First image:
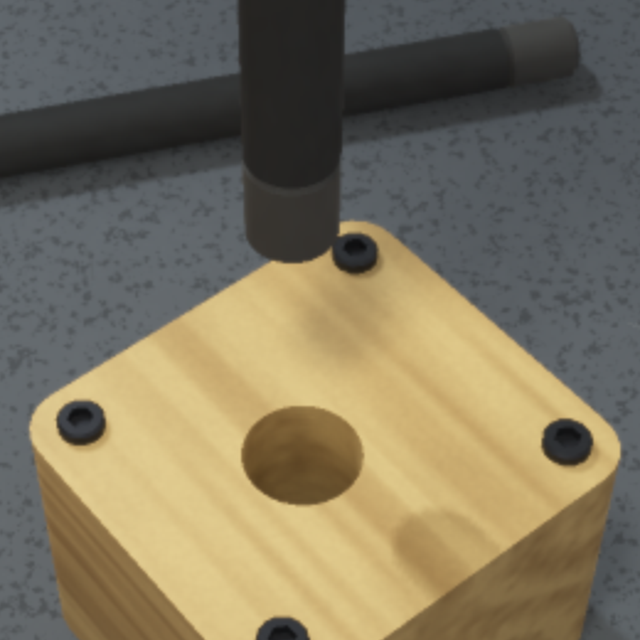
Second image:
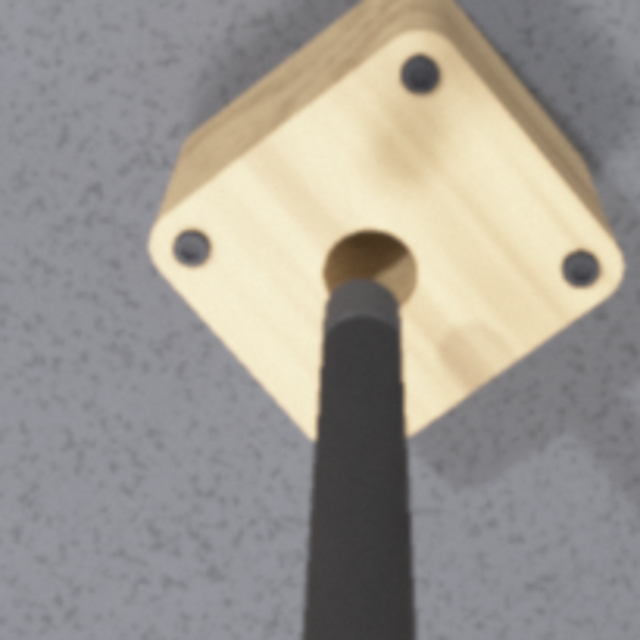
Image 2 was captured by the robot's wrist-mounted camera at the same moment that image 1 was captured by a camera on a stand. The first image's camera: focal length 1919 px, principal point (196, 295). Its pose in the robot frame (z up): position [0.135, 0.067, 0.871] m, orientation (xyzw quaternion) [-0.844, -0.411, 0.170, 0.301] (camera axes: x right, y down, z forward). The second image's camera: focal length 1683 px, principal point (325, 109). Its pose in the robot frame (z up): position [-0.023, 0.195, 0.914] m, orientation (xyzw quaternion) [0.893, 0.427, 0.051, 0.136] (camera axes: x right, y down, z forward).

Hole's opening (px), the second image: (370, 273)
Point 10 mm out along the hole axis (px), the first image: (302, 397)
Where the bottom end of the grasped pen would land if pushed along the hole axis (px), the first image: (292, 406)
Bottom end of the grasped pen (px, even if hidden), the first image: (292, 234)
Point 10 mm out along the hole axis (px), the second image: (370, 303)
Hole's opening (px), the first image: (302, 454)
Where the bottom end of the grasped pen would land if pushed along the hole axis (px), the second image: (362, 228)
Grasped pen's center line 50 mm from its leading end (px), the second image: (360, 540)
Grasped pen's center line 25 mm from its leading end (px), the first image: (291, 41)

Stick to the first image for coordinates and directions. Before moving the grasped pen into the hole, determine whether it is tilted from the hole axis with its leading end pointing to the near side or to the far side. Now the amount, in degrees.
0°
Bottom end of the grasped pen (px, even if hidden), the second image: (362, 312)
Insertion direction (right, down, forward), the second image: [0.02, -0.29, 0.96]

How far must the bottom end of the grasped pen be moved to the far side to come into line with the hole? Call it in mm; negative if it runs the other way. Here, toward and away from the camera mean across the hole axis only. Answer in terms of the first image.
-6.4

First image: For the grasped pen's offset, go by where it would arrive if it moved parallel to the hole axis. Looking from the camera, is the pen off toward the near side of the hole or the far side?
Far side

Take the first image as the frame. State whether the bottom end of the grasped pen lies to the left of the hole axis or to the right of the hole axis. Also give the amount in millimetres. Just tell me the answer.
Left, 1.0 mm

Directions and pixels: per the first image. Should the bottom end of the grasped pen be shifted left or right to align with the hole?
Right
